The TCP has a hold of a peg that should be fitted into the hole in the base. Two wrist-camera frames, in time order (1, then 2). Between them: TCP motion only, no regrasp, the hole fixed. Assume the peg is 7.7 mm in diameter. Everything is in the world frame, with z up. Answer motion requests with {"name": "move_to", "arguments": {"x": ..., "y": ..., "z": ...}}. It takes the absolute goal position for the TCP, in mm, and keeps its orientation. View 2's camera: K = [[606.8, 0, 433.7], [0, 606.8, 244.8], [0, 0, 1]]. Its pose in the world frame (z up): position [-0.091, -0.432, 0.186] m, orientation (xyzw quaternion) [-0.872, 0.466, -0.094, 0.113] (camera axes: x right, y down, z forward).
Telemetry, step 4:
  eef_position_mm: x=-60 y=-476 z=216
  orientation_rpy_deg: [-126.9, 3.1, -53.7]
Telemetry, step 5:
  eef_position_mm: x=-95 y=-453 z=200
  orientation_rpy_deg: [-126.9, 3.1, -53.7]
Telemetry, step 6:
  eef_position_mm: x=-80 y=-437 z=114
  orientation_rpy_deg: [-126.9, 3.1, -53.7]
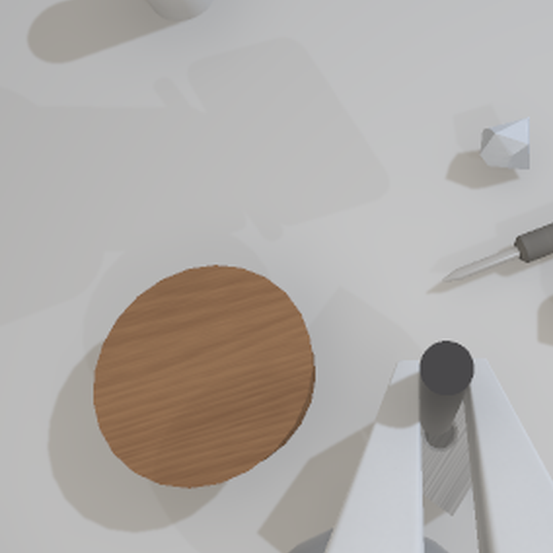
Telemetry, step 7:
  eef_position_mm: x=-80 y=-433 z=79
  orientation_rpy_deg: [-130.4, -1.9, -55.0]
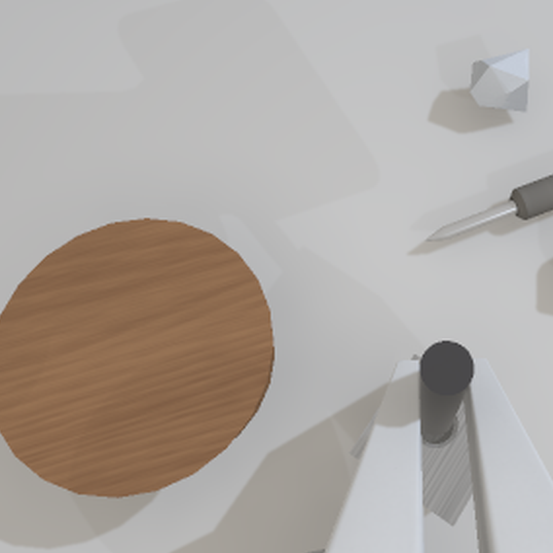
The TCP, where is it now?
x=-80 y=-433 z=79
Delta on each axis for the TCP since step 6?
x=0 y=4 z=-35
